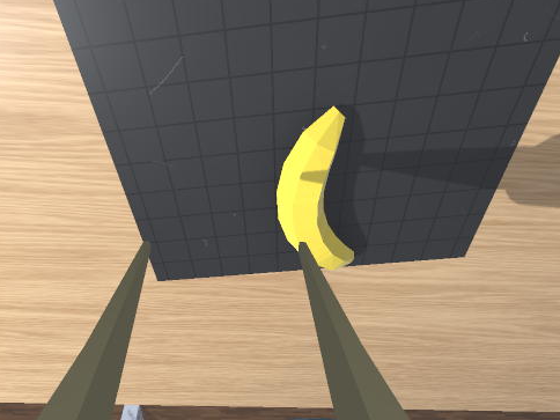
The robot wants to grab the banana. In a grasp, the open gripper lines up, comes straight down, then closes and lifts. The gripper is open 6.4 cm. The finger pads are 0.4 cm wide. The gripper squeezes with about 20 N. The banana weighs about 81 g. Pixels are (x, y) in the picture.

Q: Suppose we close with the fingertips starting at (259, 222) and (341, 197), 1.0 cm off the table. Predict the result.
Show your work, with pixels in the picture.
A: Way in: clear.
The fingers overlap it by 1.9 cm from their tips.
Width at the pads: 3.4 cm
Once gripped, the pads press on it about 5° from head-on.
Weight: about 81 g
Center of mass: (311, 210), 0.9 cm horizontally from the middle of where it's gripped
The pads can hold that.
Answer: It's held firmly, and lifts cleanly.
